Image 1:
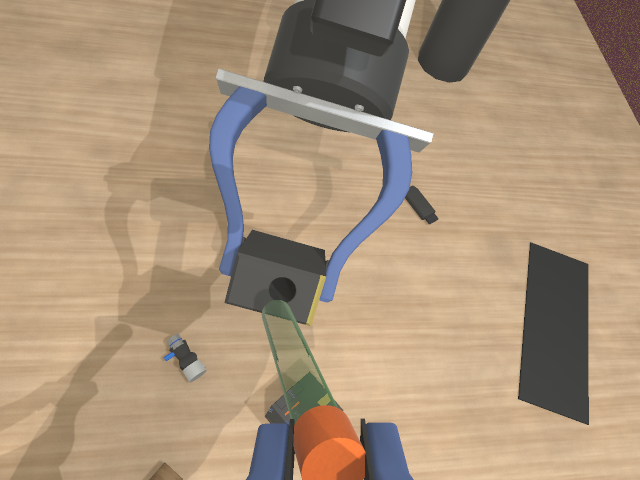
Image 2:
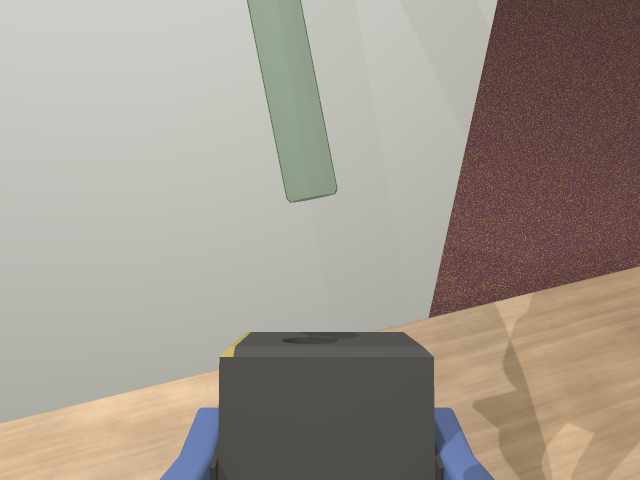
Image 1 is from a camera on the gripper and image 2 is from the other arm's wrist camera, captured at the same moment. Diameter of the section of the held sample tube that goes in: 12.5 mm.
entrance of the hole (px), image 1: (282, 290)
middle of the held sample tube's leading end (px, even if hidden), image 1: (276, 313)
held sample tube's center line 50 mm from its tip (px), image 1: (295, 364)
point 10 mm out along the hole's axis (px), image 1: (280, 297)
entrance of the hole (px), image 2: (310, 339)
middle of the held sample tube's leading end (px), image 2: (312, 198)
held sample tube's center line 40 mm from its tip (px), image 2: (279, 31)
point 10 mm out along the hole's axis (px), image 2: (310, 297)
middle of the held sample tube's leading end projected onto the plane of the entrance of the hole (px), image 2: (312, 340)
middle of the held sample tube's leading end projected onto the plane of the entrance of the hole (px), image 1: (282, 287)
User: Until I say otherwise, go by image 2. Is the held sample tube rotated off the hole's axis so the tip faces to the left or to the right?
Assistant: right
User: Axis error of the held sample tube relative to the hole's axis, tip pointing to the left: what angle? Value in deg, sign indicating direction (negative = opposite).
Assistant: -11
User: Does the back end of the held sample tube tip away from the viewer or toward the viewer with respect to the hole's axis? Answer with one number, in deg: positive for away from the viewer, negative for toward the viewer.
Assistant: -5
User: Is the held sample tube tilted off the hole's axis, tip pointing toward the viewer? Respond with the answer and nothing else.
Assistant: no
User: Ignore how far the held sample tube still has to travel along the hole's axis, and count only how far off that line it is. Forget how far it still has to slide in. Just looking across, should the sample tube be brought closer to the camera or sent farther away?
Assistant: farther away
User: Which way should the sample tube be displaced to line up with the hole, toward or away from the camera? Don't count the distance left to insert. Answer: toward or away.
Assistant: away
